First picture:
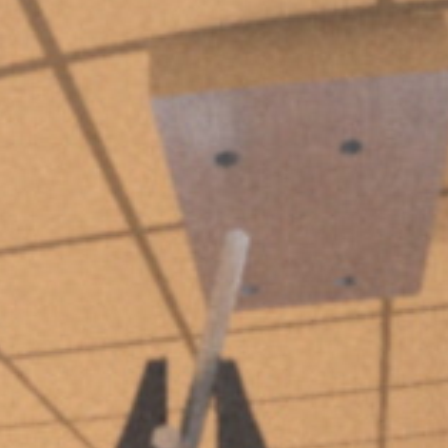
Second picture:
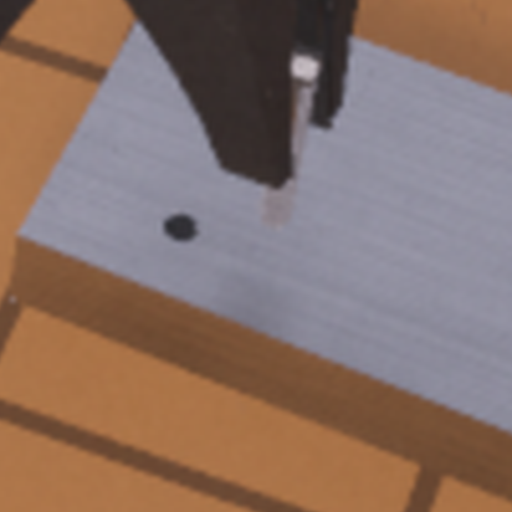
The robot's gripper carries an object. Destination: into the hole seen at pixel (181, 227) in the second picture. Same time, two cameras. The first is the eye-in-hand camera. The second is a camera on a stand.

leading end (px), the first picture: (238, 235)
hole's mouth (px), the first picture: (226, 159)
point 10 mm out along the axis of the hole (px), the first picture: (229, 206)
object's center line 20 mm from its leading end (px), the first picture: (214, 335)
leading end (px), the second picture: (274, 214)
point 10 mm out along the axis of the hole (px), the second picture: (191, 178)
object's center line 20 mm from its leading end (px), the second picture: (285, 148)
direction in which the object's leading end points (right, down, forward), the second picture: [0.09, 0.41, 0.91]
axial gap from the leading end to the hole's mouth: 8.8 mm
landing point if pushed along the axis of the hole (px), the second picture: (264, 257)
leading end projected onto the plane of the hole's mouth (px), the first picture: (235, 195)

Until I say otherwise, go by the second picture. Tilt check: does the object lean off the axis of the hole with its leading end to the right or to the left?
right

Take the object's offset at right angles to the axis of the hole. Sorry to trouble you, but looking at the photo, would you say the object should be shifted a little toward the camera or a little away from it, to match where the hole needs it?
away

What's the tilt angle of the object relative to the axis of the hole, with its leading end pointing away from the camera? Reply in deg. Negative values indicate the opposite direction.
15

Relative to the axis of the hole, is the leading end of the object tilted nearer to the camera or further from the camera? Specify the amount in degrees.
15° further

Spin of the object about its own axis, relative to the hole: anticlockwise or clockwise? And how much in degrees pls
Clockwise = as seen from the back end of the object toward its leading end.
Can't tell exactly from this view: somewhere between 5° clockwise and 30° anticlockwise. A closer look or another angle would help.
